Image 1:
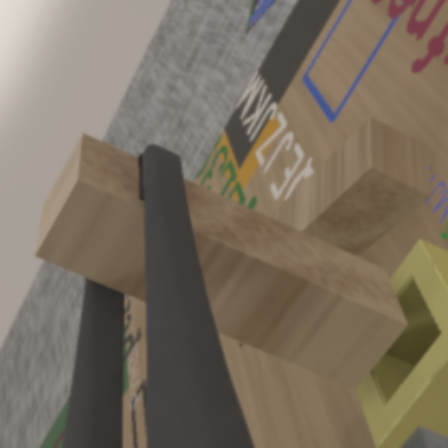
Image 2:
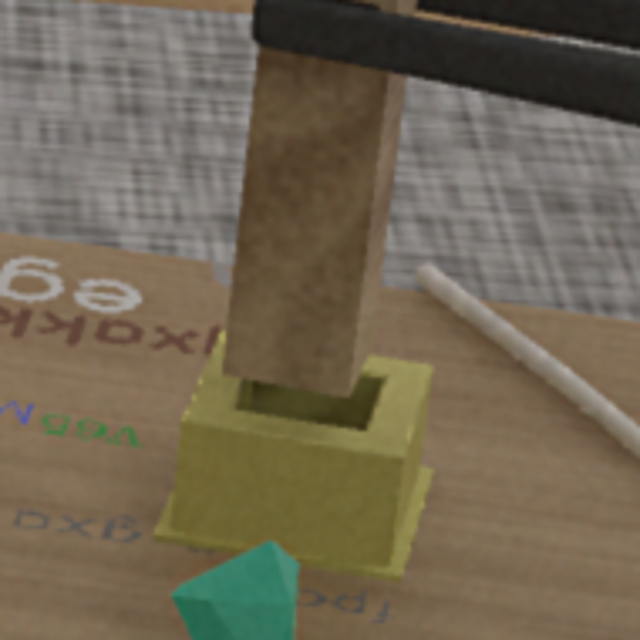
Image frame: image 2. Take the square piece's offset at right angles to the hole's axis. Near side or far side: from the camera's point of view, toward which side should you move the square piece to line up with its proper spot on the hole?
Far side
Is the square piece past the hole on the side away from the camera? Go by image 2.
No
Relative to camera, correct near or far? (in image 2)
Far
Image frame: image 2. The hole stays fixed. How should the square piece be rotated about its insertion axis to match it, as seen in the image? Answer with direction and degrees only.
counterclockwise 2.5 degrees
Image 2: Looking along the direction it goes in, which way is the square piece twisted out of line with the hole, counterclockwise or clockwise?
It's twisted 2.5° clockwise out of line.
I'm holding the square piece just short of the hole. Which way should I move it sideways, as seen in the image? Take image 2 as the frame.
Right.
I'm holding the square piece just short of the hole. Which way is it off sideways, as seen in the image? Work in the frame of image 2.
Left.
